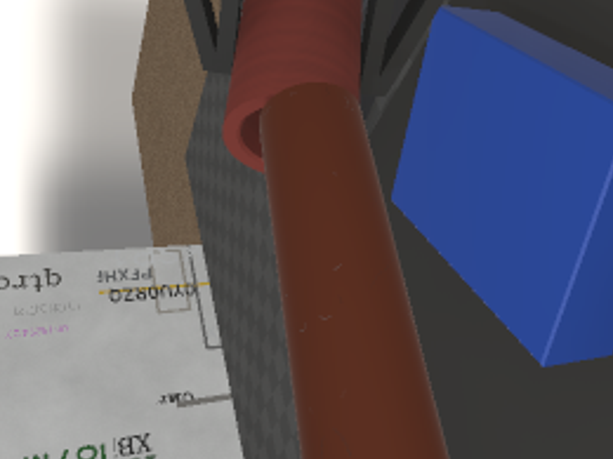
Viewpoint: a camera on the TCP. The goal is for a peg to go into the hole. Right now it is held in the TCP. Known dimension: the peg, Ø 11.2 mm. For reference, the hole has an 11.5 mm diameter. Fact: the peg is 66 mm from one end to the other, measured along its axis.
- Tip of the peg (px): (310, 119)
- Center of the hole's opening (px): (290, 139)
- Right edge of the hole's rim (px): (340, 143)
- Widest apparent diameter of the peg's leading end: 103 px
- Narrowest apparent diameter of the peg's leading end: 70 px
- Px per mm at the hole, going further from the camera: 5.3
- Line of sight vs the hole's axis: 52°
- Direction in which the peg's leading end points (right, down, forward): [-0.20, -0.75, 0.62]
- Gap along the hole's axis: 1 mm
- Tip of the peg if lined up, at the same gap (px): (290, 148)
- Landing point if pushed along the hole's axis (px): (311, 110)
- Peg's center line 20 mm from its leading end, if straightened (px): (298, 286)

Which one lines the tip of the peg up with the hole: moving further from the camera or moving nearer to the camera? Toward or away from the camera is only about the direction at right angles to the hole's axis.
Further

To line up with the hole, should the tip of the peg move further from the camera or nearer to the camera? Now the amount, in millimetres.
5 mm further

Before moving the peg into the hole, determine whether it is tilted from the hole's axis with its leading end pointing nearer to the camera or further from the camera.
Further

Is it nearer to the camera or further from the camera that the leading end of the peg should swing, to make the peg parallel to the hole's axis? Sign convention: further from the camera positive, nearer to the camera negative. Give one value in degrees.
-5

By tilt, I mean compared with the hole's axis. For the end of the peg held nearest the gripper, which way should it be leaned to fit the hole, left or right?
left

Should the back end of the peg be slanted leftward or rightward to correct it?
It should be slanted leftward.
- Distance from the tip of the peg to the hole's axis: 6 mm
